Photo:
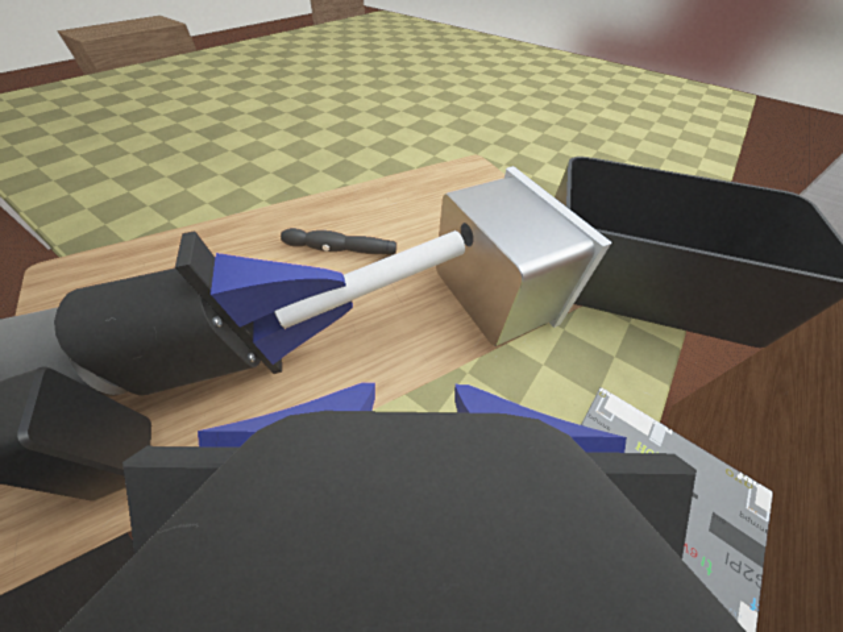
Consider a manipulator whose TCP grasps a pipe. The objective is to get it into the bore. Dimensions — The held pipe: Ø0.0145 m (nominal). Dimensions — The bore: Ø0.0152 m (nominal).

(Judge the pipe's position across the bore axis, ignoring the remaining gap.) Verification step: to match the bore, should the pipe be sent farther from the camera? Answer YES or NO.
YES

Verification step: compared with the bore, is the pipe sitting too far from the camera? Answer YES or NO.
NO

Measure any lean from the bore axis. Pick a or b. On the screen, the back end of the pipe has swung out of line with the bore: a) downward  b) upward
a

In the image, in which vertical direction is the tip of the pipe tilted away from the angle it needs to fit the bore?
Up

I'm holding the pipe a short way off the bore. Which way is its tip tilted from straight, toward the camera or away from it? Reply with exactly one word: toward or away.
toward

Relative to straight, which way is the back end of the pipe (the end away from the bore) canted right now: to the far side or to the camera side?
Far side
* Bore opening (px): [466, 234]
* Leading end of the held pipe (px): [458, 242]
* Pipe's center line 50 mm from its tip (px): [383, 273]
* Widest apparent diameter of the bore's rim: 25 px
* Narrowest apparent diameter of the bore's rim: 12 px
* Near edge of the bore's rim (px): [472, 232]
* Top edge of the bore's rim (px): [463, 222]
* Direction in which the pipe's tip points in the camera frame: [0.88, -0.40, 0.24]
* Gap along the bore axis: 8.7 mm
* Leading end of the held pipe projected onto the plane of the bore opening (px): [470, 239]
